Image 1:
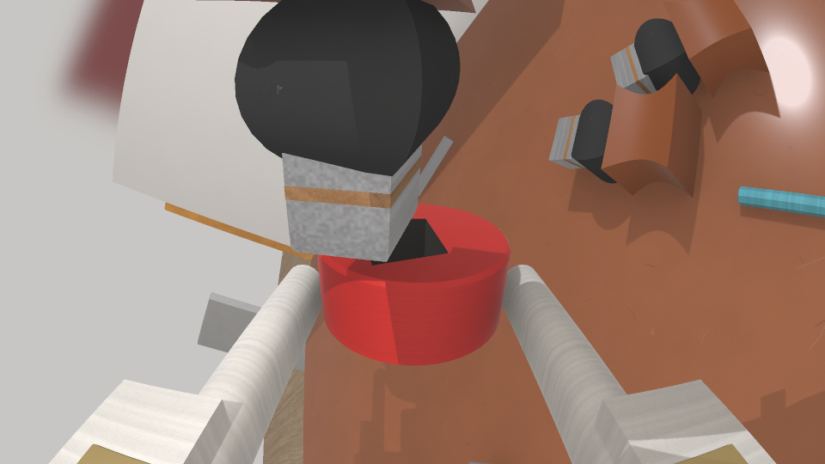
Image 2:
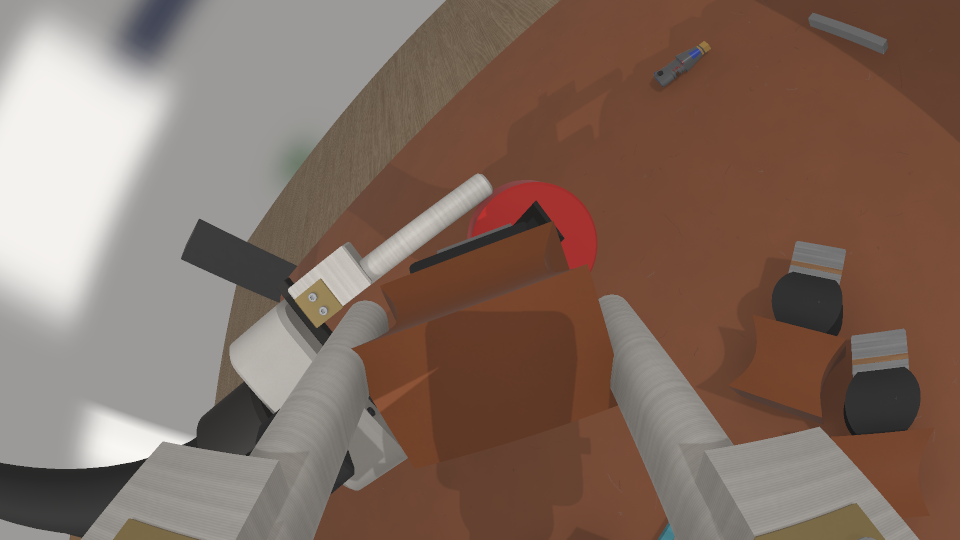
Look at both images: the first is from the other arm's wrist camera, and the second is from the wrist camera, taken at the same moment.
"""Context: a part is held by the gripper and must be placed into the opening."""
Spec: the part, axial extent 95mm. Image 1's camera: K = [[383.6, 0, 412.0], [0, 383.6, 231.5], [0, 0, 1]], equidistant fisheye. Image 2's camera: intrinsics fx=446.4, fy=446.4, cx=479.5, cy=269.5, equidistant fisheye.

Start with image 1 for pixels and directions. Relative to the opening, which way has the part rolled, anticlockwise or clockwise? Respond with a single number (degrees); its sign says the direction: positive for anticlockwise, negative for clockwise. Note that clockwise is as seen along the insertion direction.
-27
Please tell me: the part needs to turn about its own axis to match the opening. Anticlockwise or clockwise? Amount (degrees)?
anticlockwise, 27°
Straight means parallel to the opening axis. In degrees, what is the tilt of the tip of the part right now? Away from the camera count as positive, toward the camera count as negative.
+6°
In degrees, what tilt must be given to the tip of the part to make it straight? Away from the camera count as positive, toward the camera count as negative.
-6°
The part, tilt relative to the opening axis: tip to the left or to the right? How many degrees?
left, 1°
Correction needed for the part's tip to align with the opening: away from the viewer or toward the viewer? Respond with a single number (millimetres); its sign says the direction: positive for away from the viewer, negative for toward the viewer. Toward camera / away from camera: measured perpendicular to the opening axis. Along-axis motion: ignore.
+19.7
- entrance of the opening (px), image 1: (401, 236)
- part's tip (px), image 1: (362, 227)
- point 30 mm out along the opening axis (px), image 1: (403, 138)
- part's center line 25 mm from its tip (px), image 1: (363, 128)
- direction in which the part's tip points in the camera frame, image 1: [-0.06, 0.87, 0.50]
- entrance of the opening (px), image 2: (528, 243)
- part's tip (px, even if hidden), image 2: (482, 258)
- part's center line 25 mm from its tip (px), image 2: (484, 278)
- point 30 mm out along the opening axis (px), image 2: (543, 257)
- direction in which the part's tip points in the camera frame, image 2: [-0.02, -0.32, 0.95]
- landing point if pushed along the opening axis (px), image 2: (480, 253)
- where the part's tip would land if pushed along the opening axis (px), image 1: (363, 267)
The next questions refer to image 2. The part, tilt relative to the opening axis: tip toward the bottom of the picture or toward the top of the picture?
up
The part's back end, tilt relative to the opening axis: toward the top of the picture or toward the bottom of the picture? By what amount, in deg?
down, 5°
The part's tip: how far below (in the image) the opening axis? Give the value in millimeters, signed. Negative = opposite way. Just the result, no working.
+4.2
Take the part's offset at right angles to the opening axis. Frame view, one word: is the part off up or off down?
down
